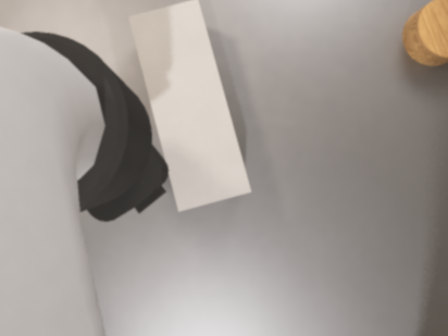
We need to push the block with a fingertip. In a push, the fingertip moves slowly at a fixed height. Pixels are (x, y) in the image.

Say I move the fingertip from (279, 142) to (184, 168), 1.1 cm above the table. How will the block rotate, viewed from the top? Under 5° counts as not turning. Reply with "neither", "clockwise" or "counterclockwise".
clockwise

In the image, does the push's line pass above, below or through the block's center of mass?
Below it

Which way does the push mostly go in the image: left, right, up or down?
left
